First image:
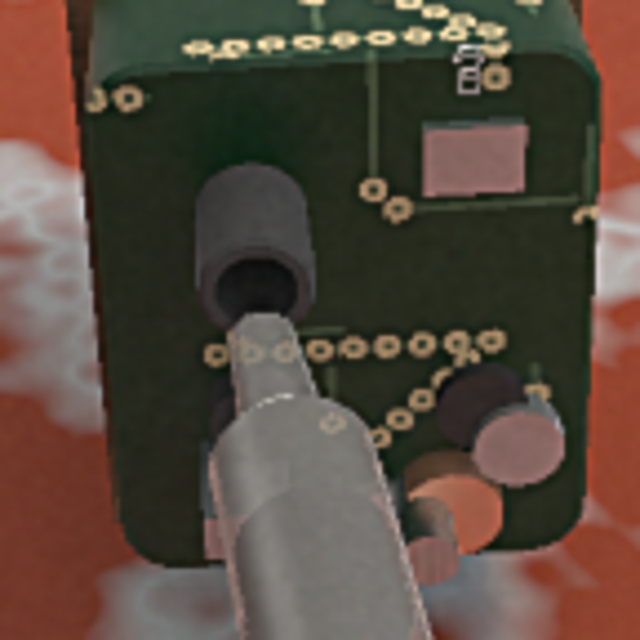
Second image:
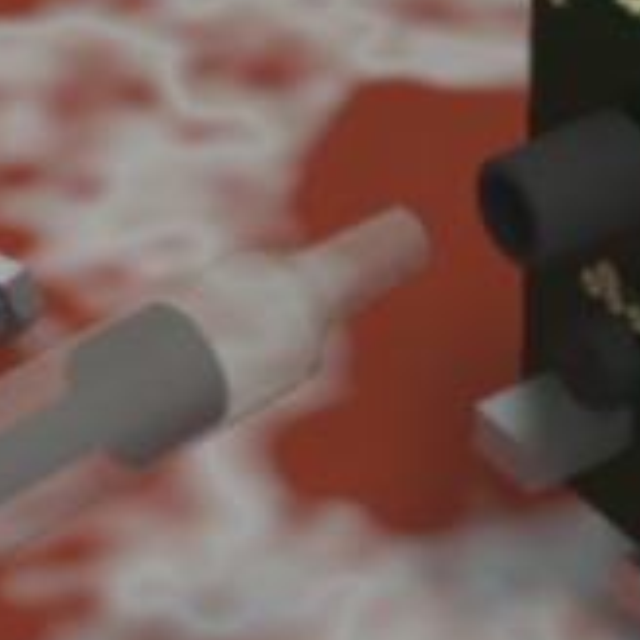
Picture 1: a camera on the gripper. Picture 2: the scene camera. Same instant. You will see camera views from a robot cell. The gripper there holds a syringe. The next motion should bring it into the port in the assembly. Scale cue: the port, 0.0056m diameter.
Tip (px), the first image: x=261, y=339
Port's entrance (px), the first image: x=256, y=291
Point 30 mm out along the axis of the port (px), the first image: x=281, y=606
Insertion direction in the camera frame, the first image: [0.00, -0.46, 0.89]
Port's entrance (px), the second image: x=508, y=215
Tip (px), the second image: x=408, y=236
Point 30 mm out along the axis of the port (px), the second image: x=127, y=384
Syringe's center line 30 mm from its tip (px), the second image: x=42, y=444
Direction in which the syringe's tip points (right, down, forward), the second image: [0.69, -0.40, 0.60]
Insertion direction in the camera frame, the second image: [0.76, -0.33, 0.56]
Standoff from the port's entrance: 8.2 mm
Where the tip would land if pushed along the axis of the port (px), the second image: x=508, y=192
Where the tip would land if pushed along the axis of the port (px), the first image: x=256, y=266
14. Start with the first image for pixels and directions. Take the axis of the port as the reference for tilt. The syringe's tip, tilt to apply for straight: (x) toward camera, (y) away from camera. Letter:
y
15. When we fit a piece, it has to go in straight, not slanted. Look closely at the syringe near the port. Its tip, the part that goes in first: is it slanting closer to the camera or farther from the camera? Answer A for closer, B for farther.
A
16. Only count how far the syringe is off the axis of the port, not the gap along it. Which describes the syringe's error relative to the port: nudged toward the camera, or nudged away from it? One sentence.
It's nudged toward the camera.
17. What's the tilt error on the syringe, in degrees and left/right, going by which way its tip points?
6° left
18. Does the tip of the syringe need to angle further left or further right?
Further right
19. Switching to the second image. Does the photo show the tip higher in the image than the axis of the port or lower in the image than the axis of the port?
Higher
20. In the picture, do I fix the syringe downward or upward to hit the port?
Fix it downward in the picture.
